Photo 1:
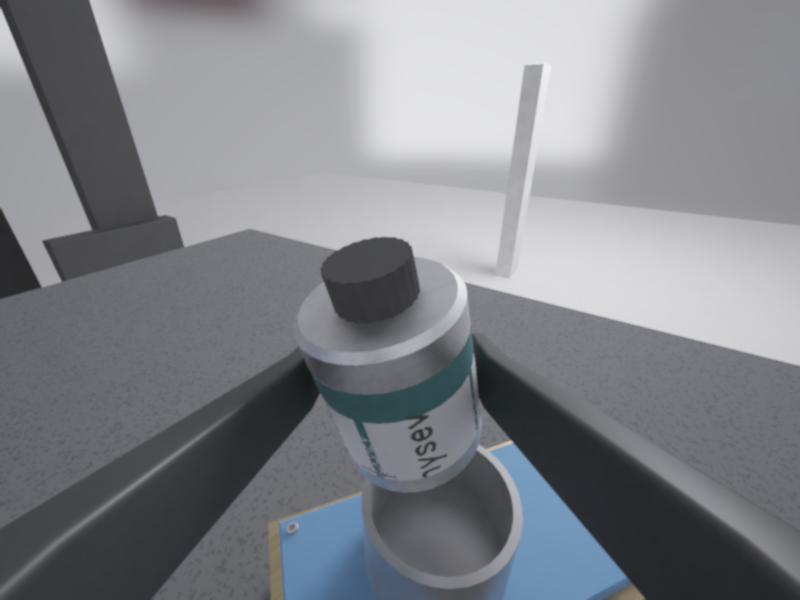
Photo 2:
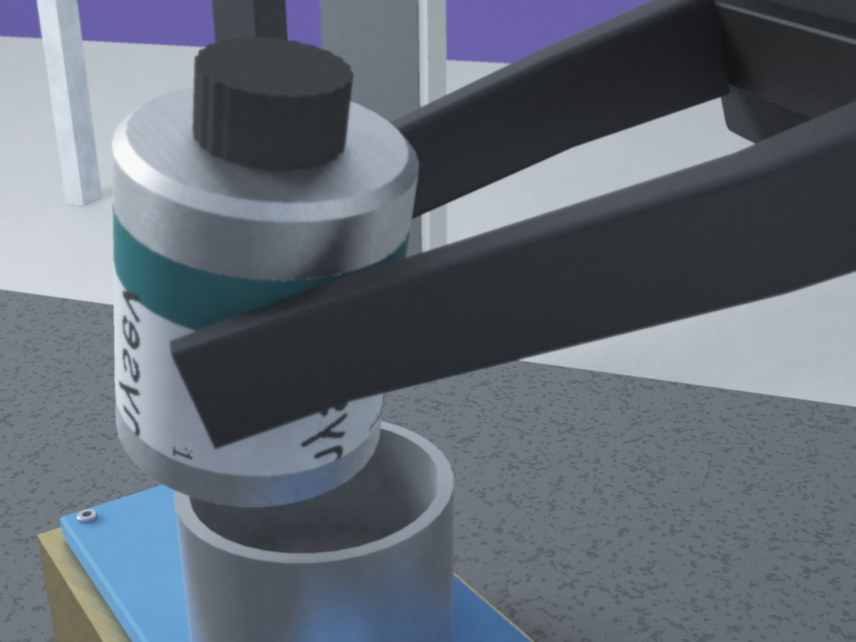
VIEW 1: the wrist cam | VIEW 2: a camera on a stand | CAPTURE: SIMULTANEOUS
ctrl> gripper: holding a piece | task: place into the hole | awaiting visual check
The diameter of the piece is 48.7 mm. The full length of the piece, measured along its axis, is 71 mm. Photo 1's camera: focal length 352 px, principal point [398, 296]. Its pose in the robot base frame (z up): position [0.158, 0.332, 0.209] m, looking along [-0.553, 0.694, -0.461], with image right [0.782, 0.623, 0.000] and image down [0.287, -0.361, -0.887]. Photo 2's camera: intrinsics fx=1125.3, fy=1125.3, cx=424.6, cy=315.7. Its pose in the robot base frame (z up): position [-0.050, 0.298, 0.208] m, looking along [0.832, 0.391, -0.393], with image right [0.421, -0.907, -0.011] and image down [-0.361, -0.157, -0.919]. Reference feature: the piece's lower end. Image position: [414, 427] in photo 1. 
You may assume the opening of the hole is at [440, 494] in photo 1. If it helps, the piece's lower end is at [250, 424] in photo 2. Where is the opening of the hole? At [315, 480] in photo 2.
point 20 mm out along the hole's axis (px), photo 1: [443, 457]
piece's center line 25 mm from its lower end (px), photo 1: [400, 380]
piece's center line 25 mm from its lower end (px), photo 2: [257, 314]
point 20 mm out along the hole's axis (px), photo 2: [310, 393]
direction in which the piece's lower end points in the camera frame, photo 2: [-0.14, 0.83, 0.54]
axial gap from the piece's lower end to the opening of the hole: 19.7 mm
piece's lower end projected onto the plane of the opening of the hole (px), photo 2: [257, 513]
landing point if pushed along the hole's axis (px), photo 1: [413, 463]
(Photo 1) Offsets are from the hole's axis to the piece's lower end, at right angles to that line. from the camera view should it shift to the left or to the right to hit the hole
to the right
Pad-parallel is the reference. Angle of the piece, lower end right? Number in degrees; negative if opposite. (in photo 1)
11
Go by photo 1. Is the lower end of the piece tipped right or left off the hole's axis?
right
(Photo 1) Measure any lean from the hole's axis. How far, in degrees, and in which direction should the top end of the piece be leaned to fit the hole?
11° to the right
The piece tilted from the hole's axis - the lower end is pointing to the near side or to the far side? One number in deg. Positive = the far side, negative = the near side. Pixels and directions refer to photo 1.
7
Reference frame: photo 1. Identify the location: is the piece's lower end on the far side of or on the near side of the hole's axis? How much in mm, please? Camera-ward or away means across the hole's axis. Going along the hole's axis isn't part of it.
far side, 11.5 mm
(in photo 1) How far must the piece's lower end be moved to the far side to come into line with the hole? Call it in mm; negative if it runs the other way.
-11.5
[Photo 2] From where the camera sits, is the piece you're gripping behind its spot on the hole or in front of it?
In front
